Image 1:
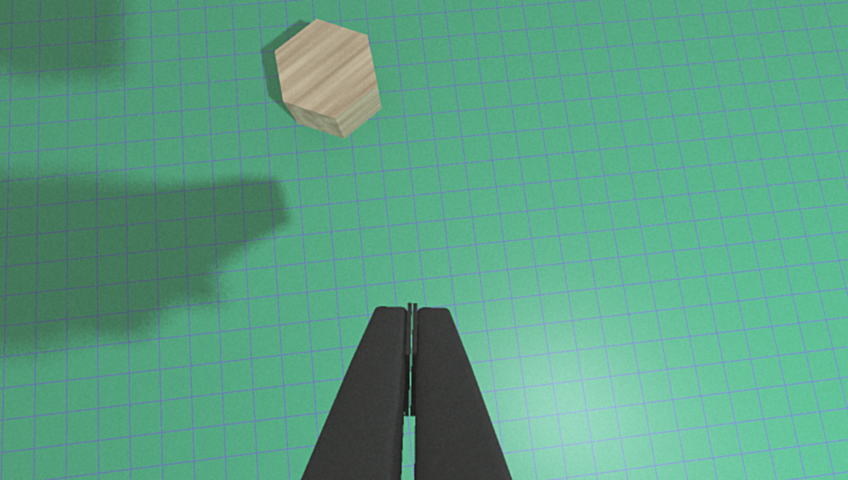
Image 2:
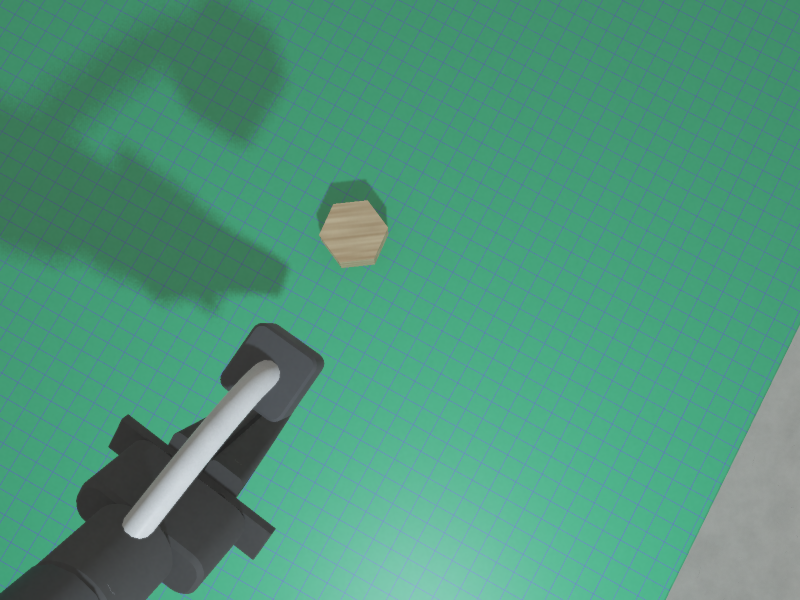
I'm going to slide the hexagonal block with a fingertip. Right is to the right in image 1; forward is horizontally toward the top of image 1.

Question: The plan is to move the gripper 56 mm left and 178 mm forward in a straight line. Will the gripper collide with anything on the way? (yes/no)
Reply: no
